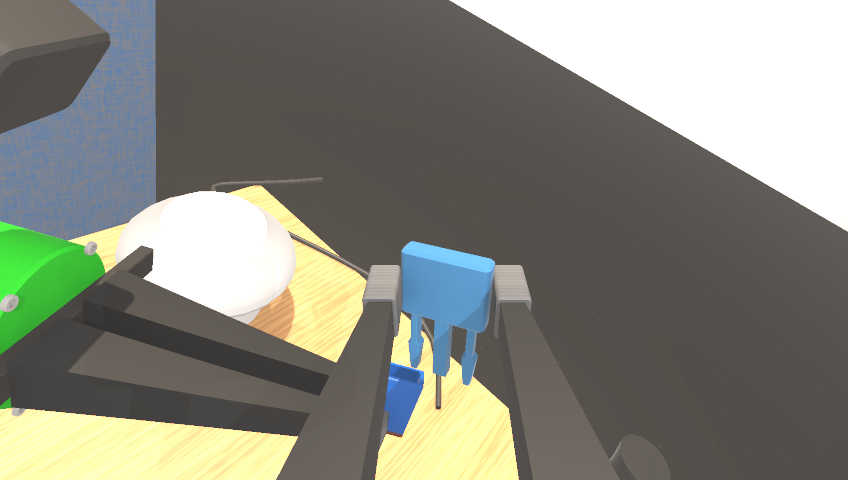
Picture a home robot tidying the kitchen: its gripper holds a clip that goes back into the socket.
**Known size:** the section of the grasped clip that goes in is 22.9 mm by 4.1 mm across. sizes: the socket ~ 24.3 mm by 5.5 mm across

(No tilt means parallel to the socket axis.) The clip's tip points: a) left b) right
b

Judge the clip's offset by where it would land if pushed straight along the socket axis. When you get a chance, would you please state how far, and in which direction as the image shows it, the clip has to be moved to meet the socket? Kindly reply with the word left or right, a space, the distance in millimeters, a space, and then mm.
left 17.3 mm

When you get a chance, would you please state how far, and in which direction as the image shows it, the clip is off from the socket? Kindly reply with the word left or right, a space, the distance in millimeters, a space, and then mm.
right 17.3 mm

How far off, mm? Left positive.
-17.3 mm

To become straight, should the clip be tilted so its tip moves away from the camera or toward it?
It should be tilted so its tip moves toward the camera.

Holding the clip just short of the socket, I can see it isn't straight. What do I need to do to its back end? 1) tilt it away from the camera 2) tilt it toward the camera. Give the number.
1

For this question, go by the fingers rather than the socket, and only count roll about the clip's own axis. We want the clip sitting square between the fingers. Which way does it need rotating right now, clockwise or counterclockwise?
It needs rotating counterclockwise, by 20.5°.

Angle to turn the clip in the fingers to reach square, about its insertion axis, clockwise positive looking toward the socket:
-20.5°

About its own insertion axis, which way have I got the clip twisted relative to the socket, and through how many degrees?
Clockwise, through 20.5 degrees.

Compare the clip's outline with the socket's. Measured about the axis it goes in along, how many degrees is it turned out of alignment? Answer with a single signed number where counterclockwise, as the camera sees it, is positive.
-20.5 degrees

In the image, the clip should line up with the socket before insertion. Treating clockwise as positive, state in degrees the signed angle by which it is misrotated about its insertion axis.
+20.5°
